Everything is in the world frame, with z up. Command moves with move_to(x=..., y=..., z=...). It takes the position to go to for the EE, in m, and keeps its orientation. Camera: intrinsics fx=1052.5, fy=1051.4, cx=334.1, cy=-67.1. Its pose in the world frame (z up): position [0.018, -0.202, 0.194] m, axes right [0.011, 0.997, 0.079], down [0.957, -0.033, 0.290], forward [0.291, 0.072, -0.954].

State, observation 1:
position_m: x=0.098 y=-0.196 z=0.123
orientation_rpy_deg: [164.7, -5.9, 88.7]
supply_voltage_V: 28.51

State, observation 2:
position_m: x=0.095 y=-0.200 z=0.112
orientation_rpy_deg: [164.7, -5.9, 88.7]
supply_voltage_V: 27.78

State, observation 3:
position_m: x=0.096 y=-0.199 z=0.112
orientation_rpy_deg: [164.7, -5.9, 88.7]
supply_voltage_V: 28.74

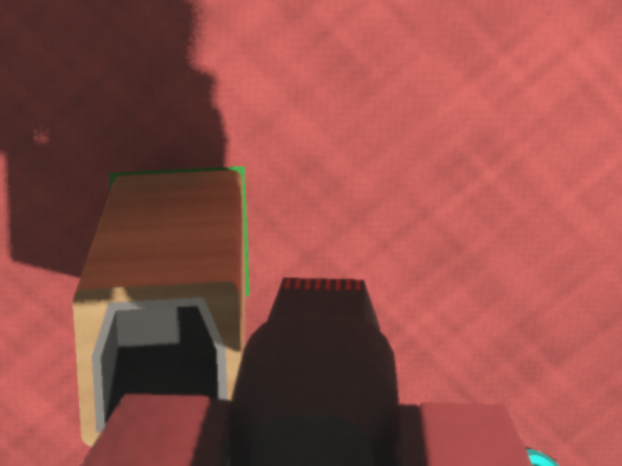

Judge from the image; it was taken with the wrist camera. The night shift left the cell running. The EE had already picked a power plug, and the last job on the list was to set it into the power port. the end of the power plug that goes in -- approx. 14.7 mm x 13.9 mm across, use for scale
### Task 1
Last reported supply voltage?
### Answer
28.74 V
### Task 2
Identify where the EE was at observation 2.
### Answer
x=0.095 y=-0.200 z=0.112
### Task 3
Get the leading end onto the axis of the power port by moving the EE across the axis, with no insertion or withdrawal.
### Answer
move_to(x=0.103, y=-0.219, z=0.113)
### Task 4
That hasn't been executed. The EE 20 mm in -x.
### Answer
move_to(x=0.076, y=-0.199, z=0.112)
